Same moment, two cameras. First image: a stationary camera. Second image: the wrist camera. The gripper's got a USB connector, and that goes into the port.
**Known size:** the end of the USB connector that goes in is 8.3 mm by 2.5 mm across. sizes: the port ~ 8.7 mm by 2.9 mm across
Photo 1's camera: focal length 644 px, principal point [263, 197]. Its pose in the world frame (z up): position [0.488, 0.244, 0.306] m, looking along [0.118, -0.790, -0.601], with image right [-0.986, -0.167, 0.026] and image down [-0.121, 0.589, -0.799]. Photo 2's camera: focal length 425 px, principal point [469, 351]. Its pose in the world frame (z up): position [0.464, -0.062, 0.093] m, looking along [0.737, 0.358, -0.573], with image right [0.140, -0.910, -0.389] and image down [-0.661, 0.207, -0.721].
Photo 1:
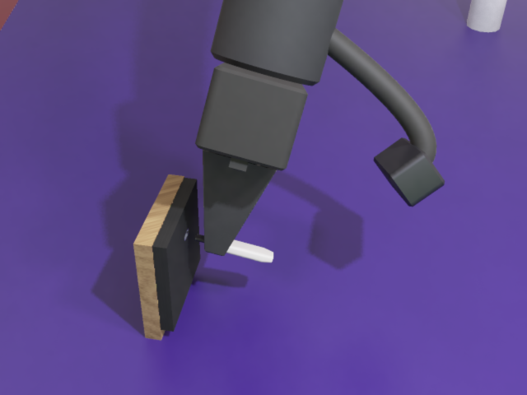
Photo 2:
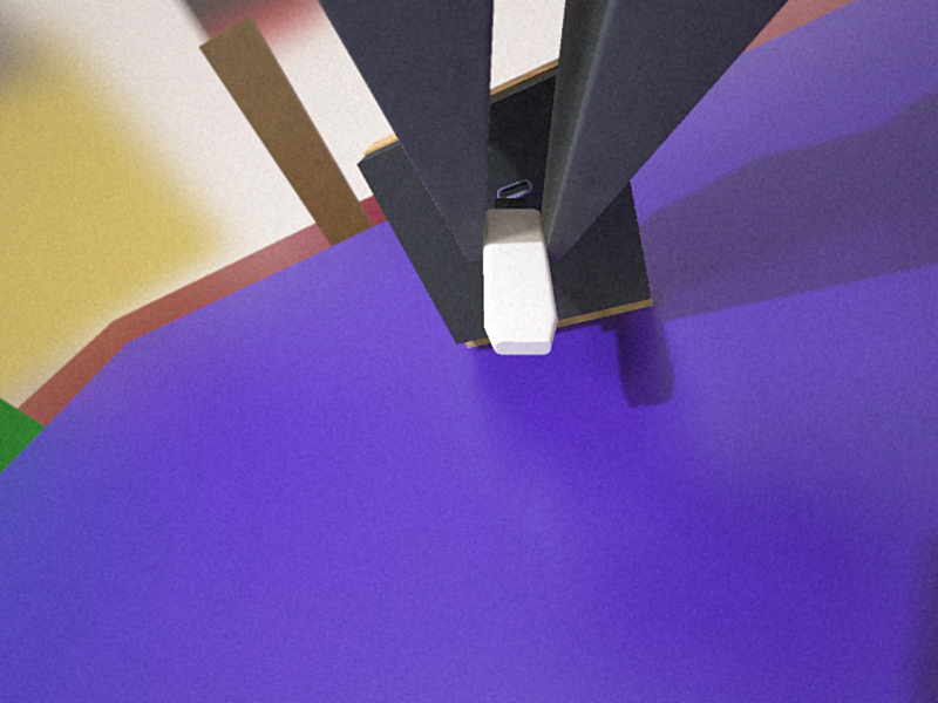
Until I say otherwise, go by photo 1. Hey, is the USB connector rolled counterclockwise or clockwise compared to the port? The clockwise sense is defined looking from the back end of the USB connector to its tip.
Clockwise
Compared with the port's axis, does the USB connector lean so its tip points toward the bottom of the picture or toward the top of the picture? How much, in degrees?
7.5° up
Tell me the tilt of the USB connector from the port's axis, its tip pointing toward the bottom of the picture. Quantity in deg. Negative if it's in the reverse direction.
-7.5
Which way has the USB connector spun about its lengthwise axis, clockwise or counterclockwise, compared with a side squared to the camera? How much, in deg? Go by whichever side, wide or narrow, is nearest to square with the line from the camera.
Hard to tell from this view: somewhere between 9.0° clockwise and 25.0° counterclockwise. I'd look again from closer, or from another side.
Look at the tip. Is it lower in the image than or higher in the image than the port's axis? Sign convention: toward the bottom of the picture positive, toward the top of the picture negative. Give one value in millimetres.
0.9
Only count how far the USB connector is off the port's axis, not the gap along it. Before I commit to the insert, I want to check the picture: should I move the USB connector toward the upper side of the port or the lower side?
Move it toward the upper side in the picture.
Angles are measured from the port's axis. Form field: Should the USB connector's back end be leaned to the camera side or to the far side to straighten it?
The back end should be leaned 10.3° to the camera side.
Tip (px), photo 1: [195, 236]
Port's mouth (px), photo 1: [186, 234]
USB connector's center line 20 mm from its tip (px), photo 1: [227, 245]
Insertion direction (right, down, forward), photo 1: [-0.99, -0.12, 0.12]
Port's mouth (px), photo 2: [514, 190]
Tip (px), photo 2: [510, 201]
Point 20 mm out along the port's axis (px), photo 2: [509, 223]
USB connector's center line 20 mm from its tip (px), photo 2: [514, 251]
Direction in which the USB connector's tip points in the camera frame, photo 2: [0.01, -0.79, 0.61]
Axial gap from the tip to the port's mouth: 5.7 mm
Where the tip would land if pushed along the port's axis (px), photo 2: [511, 193]
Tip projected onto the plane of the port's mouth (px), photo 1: [186, 235]
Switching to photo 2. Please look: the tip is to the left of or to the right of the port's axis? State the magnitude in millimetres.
0.5 mm left
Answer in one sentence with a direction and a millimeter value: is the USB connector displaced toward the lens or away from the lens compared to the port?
It is displaced 0.8 mm away from the lens.
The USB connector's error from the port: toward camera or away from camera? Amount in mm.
Away from camera, 0.8 mm.
